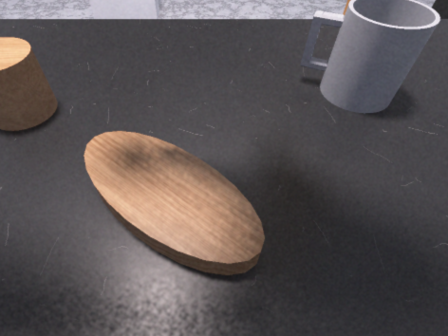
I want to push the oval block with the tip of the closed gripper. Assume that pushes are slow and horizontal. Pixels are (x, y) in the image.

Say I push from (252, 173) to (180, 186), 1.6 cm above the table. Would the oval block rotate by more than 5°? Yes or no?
No
